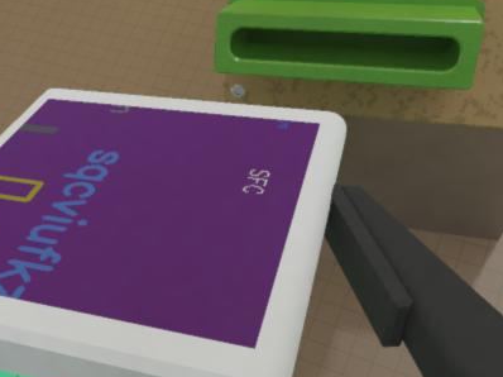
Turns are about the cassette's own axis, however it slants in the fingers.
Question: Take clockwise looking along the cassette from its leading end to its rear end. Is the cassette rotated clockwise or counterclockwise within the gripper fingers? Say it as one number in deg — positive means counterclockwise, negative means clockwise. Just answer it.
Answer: -3
